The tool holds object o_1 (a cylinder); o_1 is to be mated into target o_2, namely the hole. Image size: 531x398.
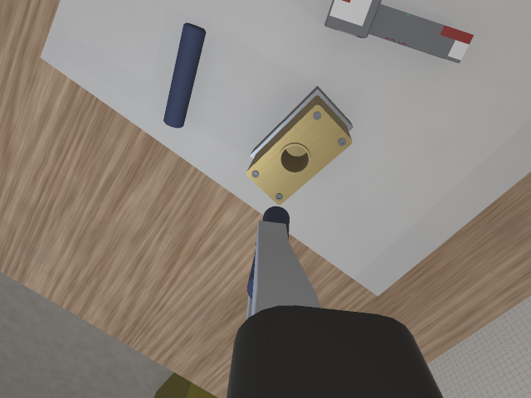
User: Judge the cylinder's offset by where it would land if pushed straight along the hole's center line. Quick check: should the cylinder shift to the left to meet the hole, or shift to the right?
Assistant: It should shift to the right.

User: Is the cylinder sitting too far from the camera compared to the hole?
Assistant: Yes

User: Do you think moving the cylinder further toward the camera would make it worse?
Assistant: No

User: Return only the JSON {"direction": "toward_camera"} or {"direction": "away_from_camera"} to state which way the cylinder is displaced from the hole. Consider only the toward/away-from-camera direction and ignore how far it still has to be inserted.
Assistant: {"direction": "away_from_camera"}
